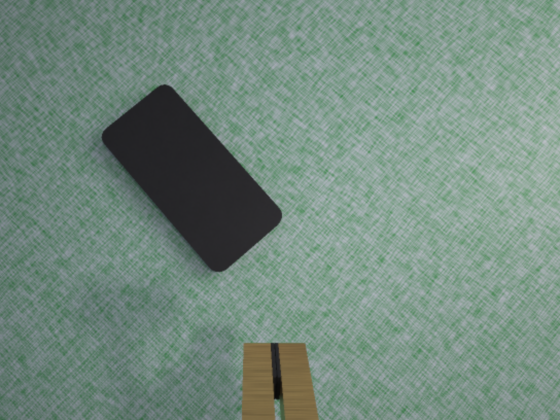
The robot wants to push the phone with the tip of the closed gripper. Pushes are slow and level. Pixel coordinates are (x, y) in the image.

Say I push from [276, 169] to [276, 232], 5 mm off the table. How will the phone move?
It slides, and turns clockwise by about 15° (seen from above).
